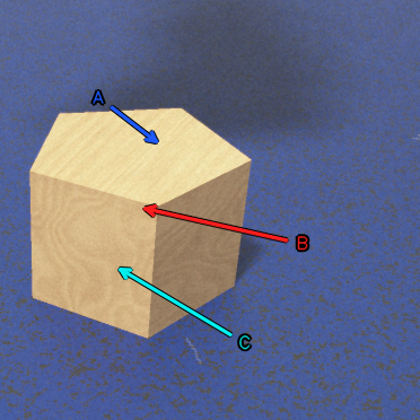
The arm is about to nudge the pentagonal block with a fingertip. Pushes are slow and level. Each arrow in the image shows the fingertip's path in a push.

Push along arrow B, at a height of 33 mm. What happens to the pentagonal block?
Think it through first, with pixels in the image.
The push goes from (286, 240) to (145, 208).
In the image, it goes mostly left.
The center of mass is at (131, 213). Projected to the push's height, it's at (133, 179).
The push's line passes below the center of mass.
Pushing left, below the center of mass, turns it clockwise.
Answer: It slides, and turns clockwise by about 25° (seen from above).
